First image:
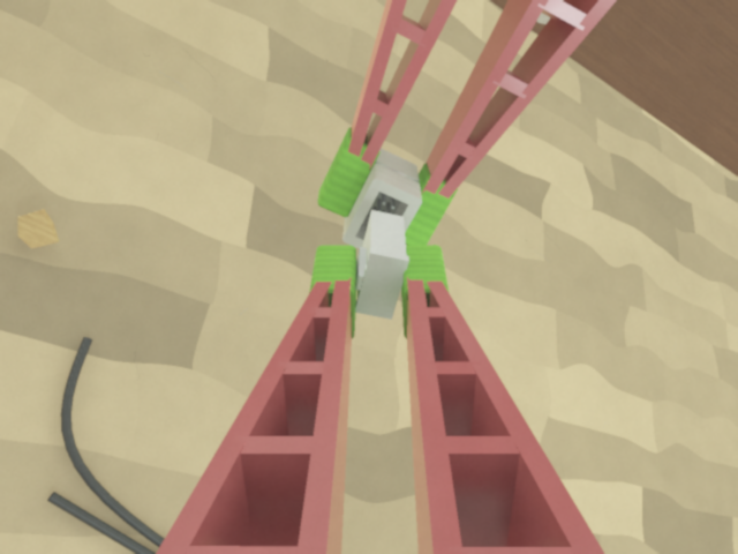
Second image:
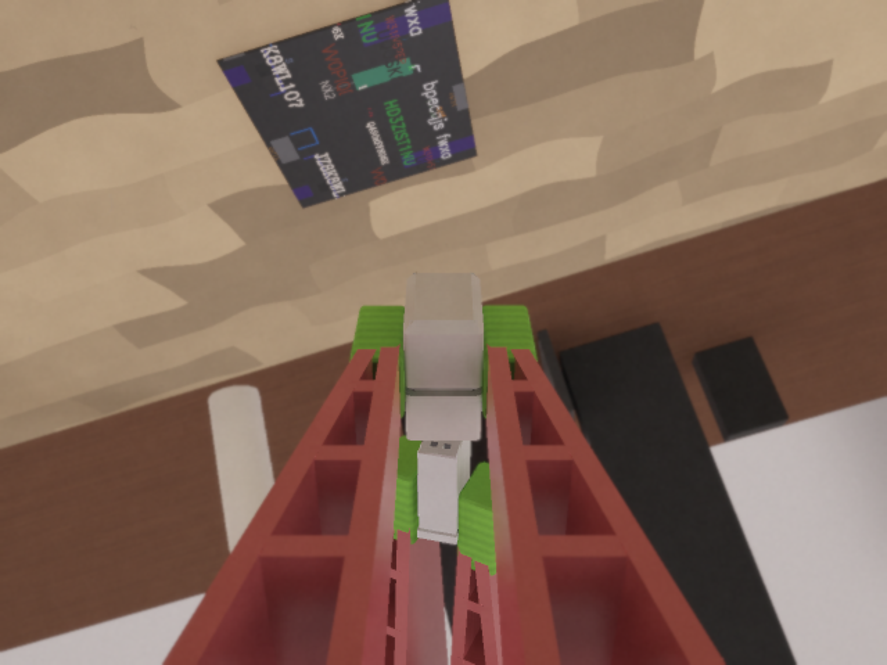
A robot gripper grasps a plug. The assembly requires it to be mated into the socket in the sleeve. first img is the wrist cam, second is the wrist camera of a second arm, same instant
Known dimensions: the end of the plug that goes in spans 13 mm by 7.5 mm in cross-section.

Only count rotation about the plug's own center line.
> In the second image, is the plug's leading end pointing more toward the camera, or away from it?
Toward

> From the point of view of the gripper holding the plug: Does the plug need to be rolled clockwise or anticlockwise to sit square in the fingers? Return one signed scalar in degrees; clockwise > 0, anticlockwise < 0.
-13
